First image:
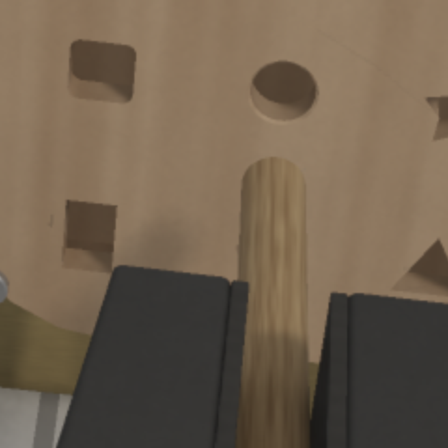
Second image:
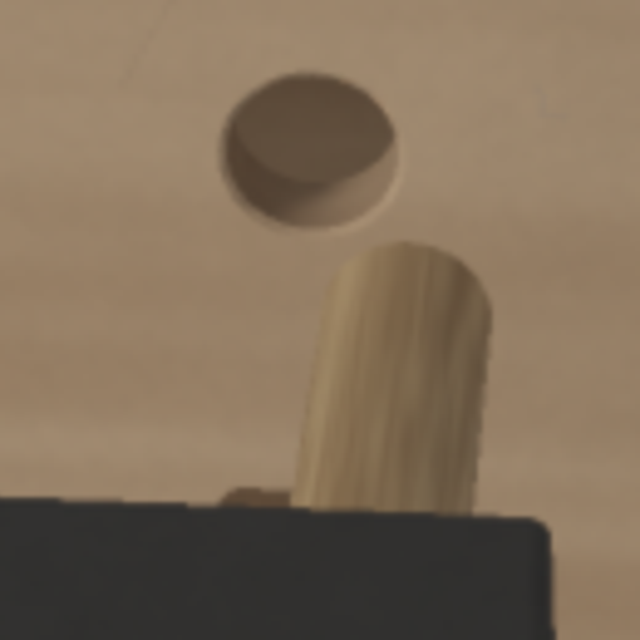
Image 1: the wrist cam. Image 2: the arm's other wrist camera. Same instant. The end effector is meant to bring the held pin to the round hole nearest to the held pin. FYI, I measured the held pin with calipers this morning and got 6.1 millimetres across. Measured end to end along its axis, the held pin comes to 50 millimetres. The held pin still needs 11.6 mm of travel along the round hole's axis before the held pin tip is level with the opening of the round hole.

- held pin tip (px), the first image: x=273, y=185
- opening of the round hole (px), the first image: x=283, y=93
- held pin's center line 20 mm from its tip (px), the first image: x=272, y=295
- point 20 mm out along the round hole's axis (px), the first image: x=278, y=194
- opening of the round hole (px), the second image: x=312, y=156
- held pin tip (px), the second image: x=406, y=318
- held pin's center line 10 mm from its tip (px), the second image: x=388, y=458
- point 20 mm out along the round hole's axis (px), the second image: x=285, y=428
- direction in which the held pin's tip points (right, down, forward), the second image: [0.08, -0.53, 0.84]
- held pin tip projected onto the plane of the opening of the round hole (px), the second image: x=416, y=165
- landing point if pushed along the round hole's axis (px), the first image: x=276, y=127
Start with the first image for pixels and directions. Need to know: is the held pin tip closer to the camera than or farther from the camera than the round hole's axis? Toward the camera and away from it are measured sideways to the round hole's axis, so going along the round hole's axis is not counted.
farther
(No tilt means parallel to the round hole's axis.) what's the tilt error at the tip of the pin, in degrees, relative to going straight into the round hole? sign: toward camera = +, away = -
-2°
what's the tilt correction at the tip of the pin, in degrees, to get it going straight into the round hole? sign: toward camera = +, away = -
+2°
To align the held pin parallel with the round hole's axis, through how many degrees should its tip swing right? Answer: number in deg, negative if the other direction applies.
1
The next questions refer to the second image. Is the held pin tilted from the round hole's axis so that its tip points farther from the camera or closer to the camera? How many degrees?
1° farther
